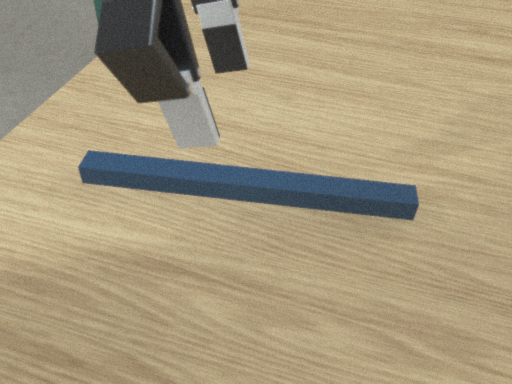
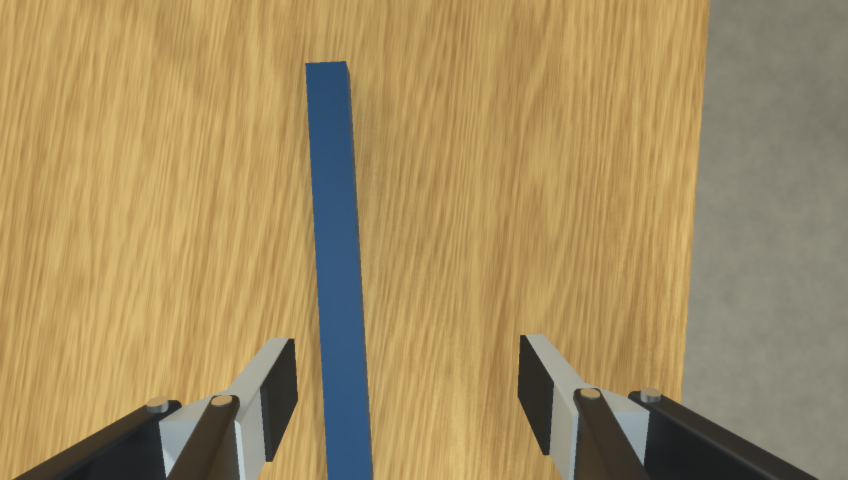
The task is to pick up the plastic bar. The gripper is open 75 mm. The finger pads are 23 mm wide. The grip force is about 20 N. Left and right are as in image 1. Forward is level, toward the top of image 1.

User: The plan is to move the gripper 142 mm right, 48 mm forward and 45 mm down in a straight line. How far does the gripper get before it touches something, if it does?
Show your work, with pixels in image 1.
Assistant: Path of the gripper's tip: [217, 102] to [411, 122]
Height above the table: 107 mm to 62 mm
Nothing is in the way.
Answer: All the way
